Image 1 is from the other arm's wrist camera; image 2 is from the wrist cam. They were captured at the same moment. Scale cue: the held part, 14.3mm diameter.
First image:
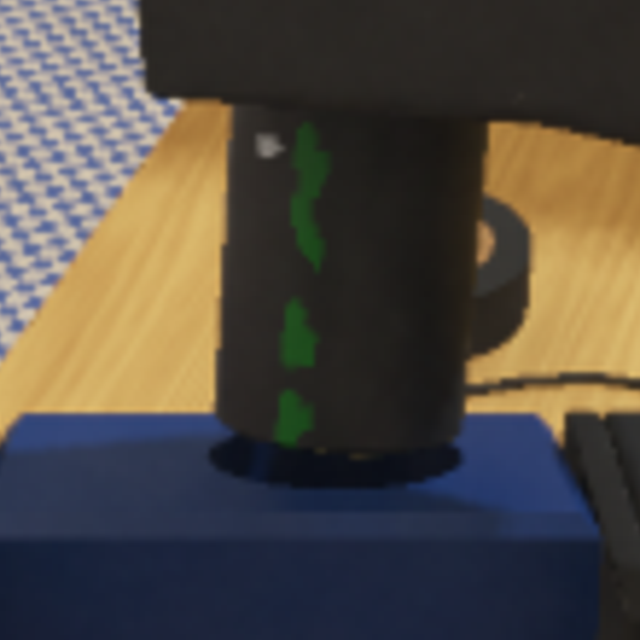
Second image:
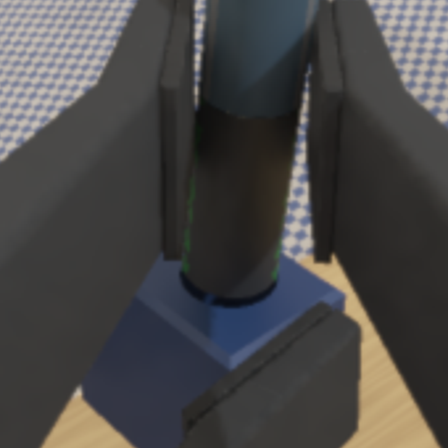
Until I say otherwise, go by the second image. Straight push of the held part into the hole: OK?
Not yet. Swing the held part's tail end 2° to the left and 3° away from the viewer, pivoting on its leading end. Then slide it straight in.
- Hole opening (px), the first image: (335, 455)
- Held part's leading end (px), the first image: (337, 425)
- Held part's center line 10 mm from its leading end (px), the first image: (350, 252)
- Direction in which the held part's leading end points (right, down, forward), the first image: [-0.06, 0.95, 0.29]
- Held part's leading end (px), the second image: (229, 266)
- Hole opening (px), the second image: (229, 275)
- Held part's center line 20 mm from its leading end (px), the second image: (243, 155)
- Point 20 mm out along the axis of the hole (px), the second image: (236, 161)
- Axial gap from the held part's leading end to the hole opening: 1.7 mm
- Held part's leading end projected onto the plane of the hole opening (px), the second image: (229, 275)
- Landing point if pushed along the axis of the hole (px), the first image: (337, 455)
